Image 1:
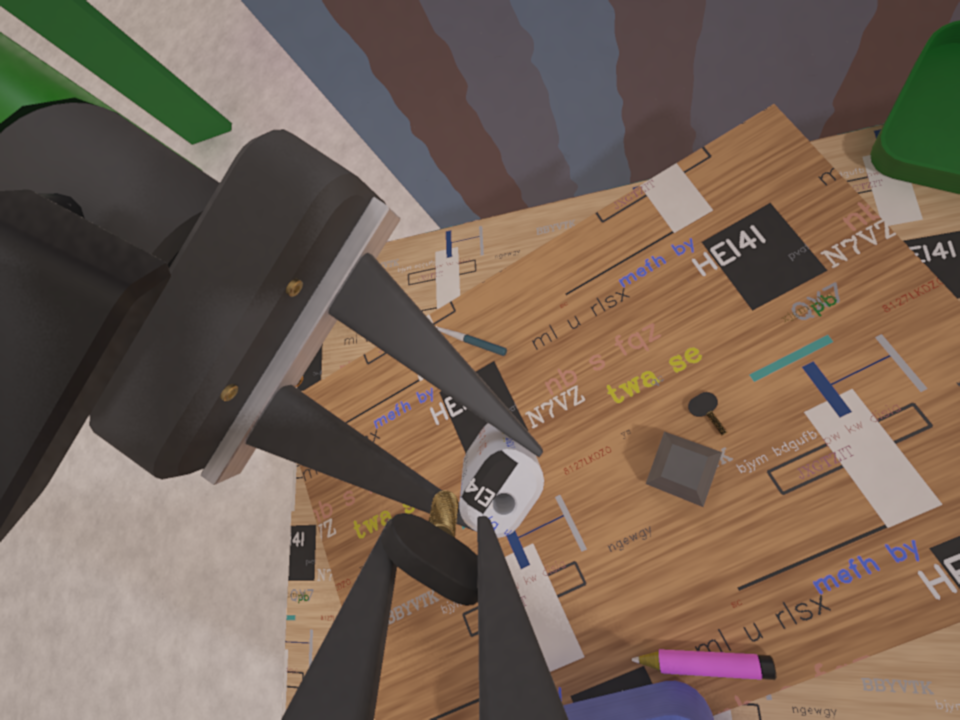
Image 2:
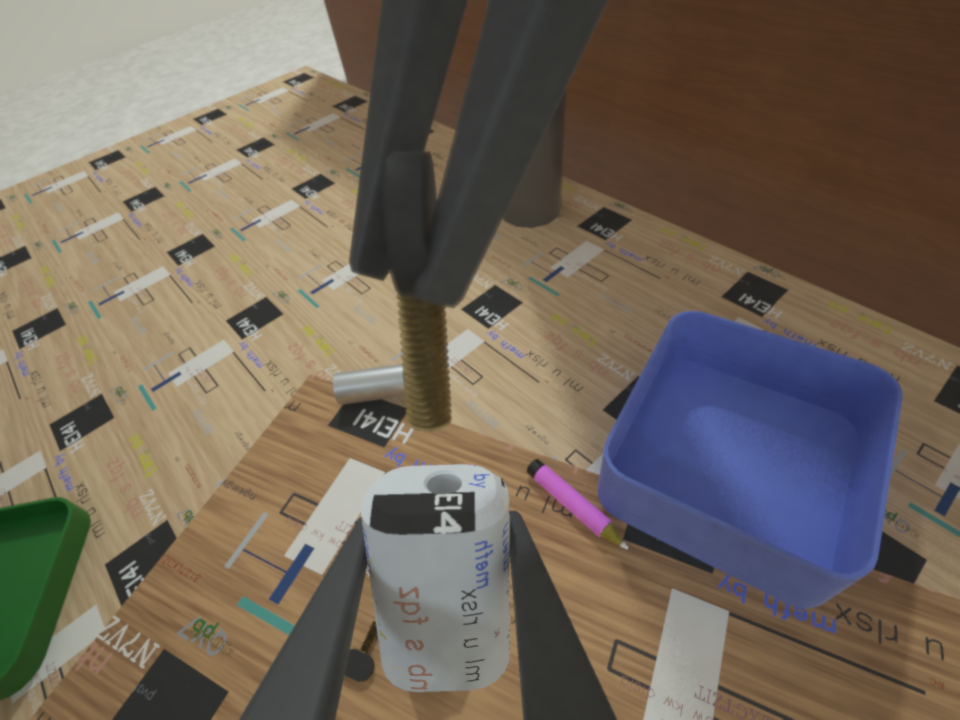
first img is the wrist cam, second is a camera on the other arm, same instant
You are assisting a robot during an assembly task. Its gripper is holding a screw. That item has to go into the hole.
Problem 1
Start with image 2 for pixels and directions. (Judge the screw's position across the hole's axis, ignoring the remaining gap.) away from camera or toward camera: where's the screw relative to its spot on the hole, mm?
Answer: toward camera, 17.4 mm
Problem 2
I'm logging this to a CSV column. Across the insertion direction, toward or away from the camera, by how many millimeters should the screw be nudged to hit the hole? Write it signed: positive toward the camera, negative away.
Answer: -17.4
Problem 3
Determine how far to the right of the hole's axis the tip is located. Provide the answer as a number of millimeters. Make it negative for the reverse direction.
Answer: -1.6
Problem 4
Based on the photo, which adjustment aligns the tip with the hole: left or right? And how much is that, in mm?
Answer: 1.6 mm right
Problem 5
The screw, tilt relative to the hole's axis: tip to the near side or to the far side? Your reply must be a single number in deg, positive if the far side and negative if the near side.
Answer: 0
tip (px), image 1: [445, 502]
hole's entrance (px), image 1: [503, 504]
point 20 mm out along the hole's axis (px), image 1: [508, 537]
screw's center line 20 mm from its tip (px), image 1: [439, 542]
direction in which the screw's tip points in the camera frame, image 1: [-0.01, -0.11, 0.99]
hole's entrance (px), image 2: [444, 481]
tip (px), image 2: [429, 421]
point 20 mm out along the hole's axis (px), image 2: [437, 380]
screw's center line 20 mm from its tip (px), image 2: [419, 270]
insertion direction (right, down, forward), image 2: [0.03, 0.93, 0.37]
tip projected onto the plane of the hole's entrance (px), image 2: [439, 551]
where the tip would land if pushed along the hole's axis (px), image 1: [450, 471]
